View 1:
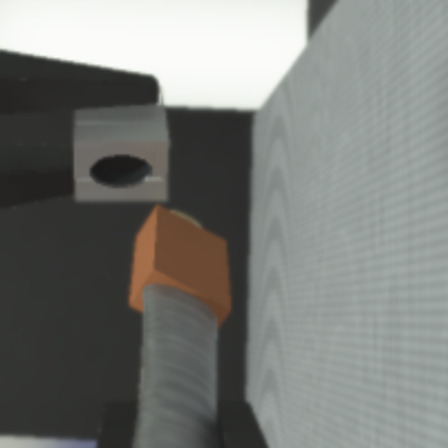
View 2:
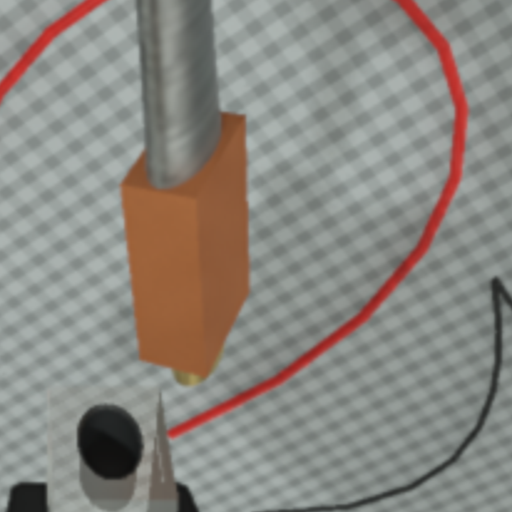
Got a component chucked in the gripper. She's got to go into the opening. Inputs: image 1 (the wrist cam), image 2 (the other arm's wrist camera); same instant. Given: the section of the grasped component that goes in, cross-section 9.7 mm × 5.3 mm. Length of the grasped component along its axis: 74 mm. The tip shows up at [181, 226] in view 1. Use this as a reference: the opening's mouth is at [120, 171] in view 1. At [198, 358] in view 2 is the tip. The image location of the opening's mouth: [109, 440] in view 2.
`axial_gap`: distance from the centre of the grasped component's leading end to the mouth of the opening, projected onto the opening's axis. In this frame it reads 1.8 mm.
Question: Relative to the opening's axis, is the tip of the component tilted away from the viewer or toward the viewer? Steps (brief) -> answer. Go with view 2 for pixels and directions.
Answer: If it were straight, the component would be seen about 50° from end-on
It's seen about 44° from end-on
Its rear end leans 50 - 44 = 6° toward the viewer, so its tip points away from the viewer
Final answer: away
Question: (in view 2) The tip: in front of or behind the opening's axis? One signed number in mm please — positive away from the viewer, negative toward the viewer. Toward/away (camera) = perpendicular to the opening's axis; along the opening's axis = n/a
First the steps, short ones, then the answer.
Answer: View 2: tip at [198, 358], opening at [109, 440]
View 1: tip at [181, 226], opening at [120, 171]
Let g be the gap along the axis, d the offset away from view 2's camera, and s the offset to the right in view 2
s ≈ 8.8 mm
In view 2 it looks 10.2 mm out along the axis: 0.71 g + 0.7 d - 0.04 s = 10.2
In view 1 it looks 10.8 mm across the axis (right is positive): 0.98 d - 0.22 s = 10.8
Solving: g = 2.0 mm, d = 13.0 mm
Final answer: 13.0
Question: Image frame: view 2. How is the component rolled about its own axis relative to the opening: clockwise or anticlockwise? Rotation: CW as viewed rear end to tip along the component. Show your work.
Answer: Across its tip, its midline runs from [177, 353] to [219, 363]
Matched to the opening, that would run from [176, 360] to [220, 355]
So it's rolled about 28° clockwise
Final answer: clockwise
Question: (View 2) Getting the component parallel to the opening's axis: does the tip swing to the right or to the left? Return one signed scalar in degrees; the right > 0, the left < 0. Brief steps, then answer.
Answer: Tip at [198, 358]
30 mm back along its center line: [184, 146]
If it were straight, that would be at [226, 130]
The difference has a component of 41.2 px to the left
At about 10.2 px/mm, that's 41.2 / 10.2 = 4.0 mm
Its rear end leans asin(4.0 / 30) = 8° that way, so its tip points to the right
Final answer: -8
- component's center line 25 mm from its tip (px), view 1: [180, 292]
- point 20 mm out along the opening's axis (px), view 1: [123, 234]
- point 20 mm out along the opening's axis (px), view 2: [120, 293]
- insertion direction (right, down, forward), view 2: [0.00, 0.82, 0.57]
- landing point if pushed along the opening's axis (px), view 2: [196, 370]
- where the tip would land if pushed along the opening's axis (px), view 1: [180, 220]
